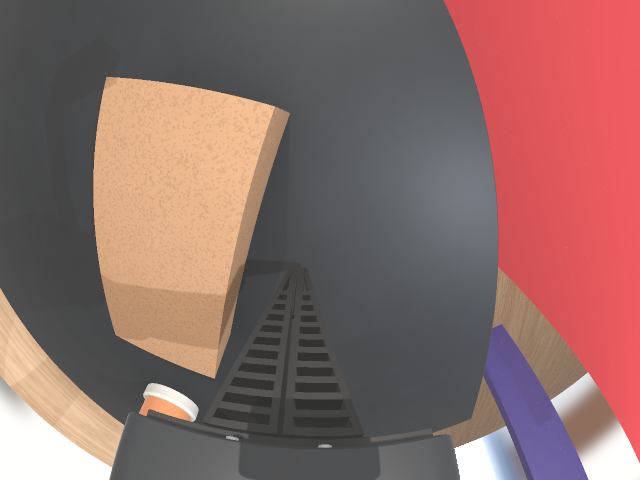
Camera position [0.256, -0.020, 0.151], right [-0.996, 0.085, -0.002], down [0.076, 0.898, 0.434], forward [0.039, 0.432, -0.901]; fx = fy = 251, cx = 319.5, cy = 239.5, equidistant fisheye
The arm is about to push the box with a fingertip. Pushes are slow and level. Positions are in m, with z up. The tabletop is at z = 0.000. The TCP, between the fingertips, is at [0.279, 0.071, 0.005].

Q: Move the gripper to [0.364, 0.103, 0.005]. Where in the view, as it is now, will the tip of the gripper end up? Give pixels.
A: [203, 307]

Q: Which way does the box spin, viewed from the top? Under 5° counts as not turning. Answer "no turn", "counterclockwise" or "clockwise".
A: clockwise

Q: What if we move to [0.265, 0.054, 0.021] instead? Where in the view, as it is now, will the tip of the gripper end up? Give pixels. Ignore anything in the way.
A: [316, 257]
